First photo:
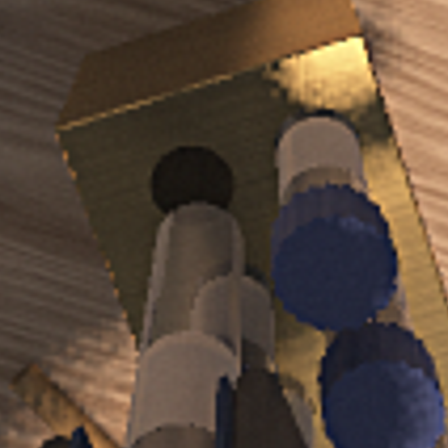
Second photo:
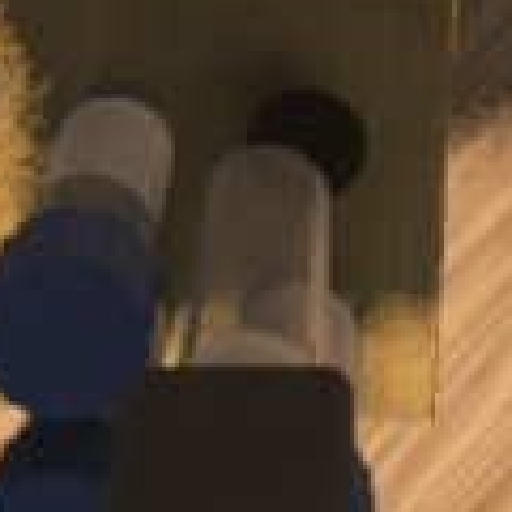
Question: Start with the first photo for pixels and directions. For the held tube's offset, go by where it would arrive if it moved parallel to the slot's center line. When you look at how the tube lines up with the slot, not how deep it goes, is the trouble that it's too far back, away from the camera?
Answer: Yes
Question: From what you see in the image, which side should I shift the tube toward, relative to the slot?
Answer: The left
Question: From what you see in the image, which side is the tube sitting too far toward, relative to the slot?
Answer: The right
